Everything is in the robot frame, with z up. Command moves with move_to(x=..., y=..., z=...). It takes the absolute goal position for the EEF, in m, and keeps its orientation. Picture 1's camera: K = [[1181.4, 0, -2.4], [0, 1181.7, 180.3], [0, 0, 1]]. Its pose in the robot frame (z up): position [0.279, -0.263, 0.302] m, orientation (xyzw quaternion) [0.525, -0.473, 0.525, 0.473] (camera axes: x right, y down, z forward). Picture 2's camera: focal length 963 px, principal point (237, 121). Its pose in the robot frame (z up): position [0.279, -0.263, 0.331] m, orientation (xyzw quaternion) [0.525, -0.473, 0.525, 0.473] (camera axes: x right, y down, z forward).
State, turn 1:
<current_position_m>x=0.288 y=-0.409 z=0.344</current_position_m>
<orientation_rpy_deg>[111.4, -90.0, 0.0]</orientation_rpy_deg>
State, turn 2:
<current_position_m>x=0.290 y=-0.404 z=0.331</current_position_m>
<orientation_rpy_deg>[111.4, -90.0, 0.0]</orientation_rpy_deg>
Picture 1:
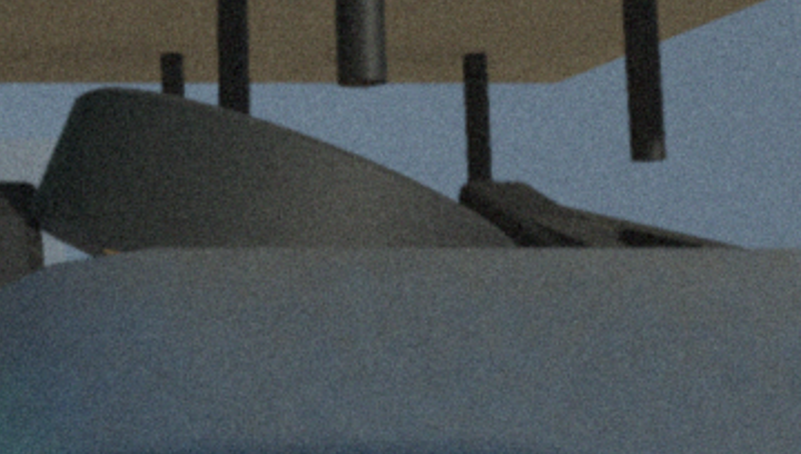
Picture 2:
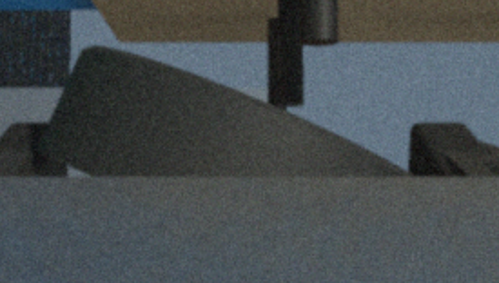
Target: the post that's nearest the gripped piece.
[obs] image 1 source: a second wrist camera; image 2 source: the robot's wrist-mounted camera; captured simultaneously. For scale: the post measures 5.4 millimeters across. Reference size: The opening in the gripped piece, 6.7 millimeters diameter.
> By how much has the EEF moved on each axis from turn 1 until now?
x=0.002 y=0.005 z=-0.013
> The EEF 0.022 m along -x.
move_to(x=0.268, y=-0.404, z=0.331)
